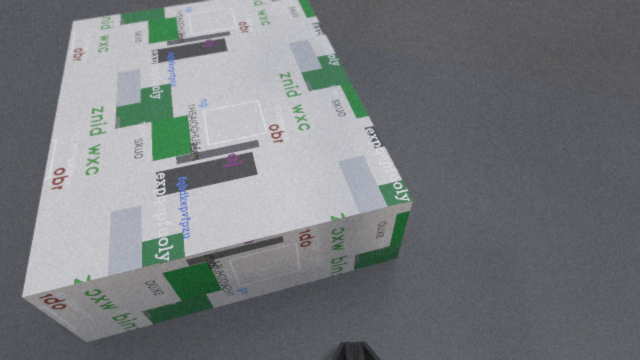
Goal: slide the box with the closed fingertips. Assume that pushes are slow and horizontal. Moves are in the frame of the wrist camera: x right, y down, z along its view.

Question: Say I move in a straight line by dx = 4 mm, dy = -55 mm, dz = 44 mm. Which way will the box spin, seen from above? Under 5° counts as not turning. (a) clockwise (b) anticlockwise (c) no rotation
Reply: b

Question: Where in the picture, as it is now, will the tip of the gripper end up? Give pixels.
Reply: (354, 203)

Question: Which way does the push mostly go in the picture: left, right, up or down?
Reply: up

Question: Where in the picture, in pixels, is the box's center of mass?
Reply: (216, 126)
